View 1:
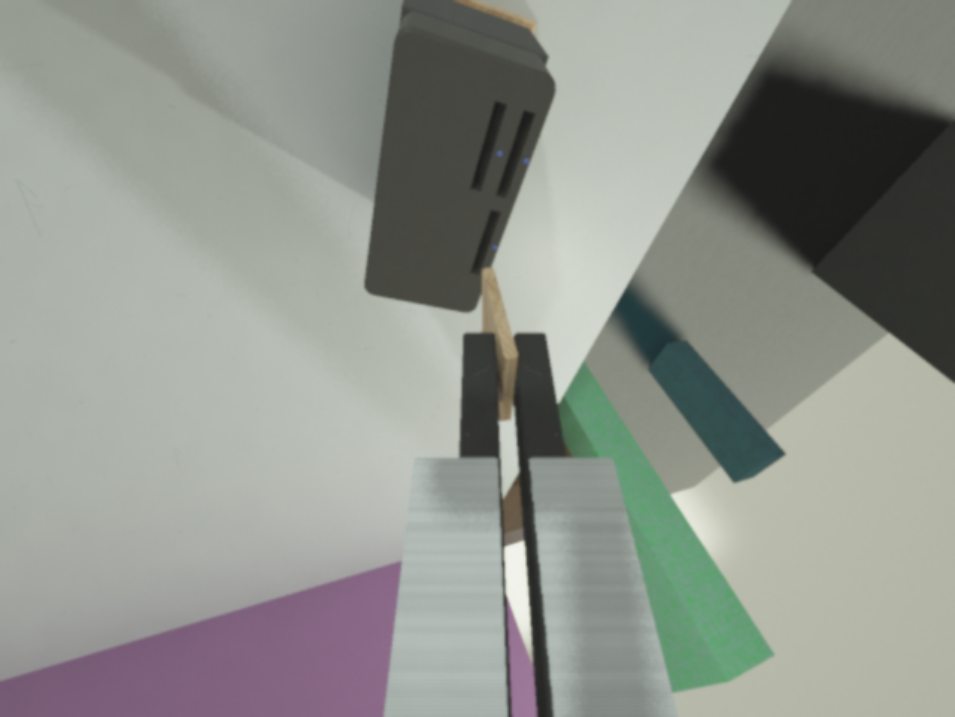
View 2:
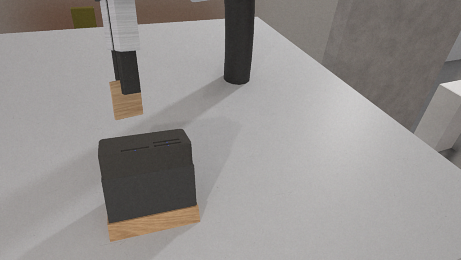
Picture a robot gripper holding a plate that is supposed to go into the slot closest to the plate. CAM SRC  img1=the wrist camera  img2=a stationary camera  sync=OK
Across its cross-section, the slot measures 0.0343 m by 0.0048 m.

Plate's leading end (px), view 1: [487, 303]
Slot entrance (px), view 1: [484, 244]
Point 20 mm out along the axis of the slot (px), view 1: [487, 268]
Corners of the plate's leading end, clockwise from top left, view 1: [482, 268], [493, 267], [491, 332], [481, 333]
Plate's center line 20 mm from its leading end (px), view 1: [495, 337]
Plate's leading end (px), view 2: [129, 116]
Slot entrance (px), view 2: [134, 148]
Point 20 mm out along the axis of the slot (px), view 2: [132, 133]
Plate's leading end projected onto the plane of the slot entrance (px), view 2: [133, 148]
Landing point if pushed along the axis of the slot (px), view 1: [481, 246]
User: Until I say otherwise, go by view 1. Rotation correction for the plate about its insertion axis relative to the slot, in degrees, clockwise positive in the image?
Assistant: +16
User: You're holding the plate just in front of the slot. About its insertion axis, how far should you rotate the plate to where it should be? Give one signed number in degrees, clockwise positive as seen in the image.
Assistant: +16°
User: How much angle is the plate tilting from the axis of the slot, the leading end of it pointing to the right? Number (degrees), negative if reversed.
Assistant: -5
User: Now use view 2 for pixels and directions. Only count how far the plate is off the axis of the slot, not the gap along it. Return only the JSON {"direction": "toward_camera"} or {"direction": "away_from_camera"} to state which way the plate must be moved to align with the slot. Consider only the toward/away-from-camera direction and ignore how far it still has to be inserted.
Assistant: {"direction": "toward_camera"}
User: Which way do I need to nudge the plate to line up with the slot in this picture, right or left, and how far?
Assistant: Right, 1.5 mm
